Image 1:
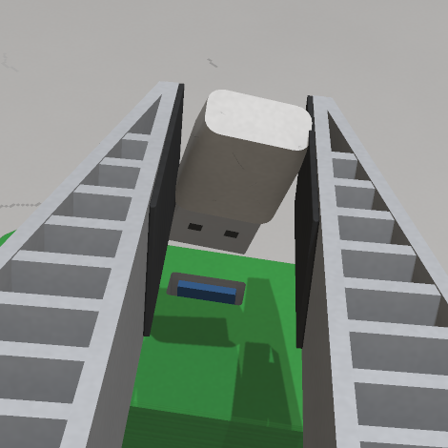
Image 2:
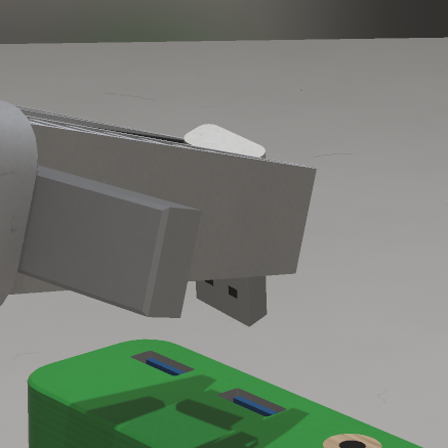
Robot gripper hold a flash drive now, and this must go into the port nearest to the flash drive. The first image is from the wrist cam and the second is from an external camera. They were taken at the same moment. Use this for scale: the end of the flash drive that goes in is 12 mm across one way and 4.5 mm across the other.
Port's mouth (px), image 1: (206, 288)
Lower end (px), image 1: (207, 234)
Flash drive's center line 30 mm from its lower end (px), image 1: (255, 127)
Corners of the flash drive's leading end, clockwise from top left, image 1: (169, 213), (247, 228), (244, 255), (165, 240)
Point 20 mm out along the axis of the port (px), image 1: (212, 202)
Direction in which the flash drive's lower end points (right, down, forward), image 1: [-0.28, 0.50, 0.82]
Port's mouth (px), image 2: (251, 402)
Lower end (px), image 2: (231, 306)
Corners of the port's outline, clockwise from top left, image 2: (215, 394), (237, 387), (288, 409), (266, 417)
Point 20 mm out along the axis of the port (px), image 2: (253, 290)
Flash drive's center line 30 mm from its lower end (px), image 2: (224, 154)
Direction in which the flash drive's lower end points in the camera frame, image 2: [0.04, 0.85, 0.52]
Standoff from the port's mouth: 18 mm
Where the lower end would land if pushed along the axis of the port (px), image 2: (230, 410)
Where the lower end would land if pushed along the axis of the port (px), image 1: (202, 312)
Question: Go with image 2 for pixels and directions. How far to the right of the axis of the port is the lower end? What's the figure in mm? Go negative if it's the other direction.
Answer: -4
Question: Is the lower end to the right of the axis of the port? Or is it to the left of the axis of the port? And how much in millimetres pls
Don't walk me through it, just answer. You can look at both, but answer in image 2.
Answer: Left, 4 mm
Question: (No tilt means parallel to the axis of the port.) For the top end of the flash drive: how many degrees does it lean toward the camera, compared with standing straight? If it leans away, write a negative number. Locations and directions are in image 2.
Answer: +18°
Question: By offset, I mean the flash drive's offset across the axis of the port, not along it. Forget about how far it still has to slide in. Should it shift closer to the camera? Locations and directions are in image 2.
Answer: No
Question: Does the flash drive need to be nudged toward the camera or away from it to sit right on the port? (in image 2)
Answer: Away from it
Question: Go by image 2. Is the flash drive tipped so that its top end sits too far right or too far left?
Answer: left
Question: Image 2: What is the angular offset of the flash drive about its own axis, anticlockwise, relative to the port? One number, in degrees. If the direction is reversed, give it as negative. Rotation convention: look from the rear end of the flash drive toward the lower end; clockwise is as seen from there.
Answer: 5
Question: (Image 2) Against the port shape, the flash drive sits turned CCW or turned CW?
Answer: CCW
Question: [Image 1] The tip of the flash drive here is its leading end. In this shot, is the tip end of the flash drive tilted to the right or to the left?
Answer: It's tilted to the left.
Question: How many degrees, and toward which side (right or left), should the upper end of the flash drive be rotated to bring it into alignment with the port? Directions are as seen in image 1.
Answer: 10° to the left
